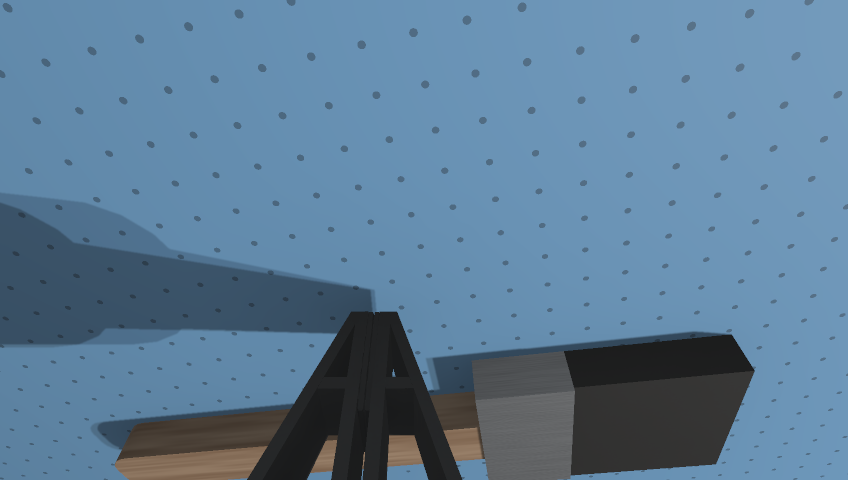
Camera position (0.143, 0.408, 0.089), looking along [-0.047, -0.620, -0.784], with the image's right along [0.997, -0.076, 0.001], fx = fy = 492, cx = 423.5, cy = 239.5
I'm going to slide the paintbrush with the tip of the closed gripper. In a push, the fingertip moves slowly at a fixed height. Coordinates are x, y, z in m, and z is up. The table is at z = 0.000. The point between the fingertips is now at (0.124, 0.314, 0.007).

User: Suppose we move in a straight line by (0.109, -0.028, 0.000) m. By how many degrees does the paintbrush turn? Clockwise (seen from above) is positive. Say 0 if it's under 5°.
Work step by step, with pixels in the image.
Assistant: The push goes from (376, 334) to (781, 380).
In the image, it goes mostly right.
The center of mass is at (474, 426).
The push's line passes above the center of mass.
Pushing right, above the center of mass, turns it clockwise.
Answer: 9
